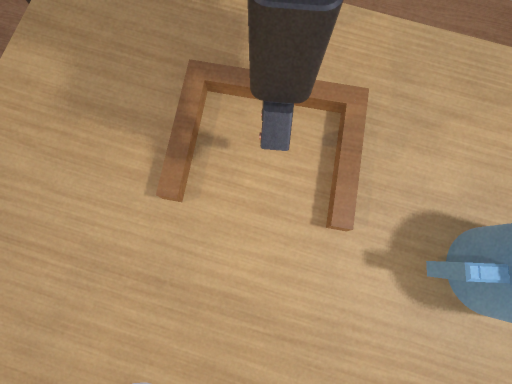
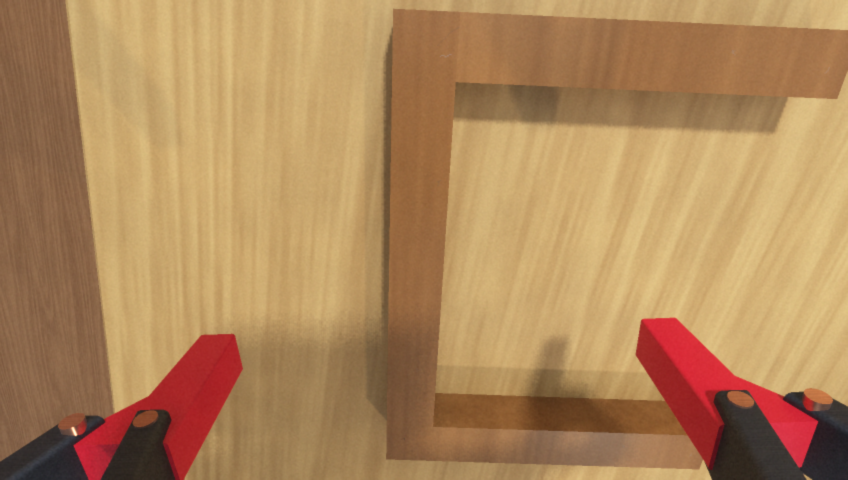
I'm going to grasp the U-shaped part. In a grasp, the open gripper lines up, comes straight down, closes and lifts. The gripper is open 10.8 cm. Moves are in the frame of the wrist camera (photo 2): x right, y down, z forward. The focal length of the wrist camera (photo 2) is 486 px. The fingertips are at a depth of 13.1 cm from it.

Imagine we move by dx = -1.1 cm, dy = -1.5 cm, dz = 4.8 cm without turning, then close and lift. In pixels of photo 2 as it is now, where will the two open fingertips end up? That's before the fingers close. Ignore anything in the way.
(257, 282) and (549, 271)

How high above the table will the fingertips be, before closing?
0.6 cm

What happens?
It's held firmly, and lifts cleanly.

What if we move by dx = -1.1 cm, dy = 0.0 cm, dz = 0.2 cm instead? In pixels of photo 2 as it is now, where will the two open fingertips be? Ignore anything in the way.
(203, 350) and (595, 336)

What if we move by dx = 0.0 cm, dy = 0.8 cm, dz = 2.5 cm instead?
(267, 360) and (602, 348)

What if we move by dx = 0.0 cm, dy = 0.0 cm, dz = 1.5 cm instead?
(257, 341) and (616, 328)

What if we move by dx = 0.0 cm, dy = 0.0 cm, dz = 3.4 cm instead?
(275, 329) and (593, 317)
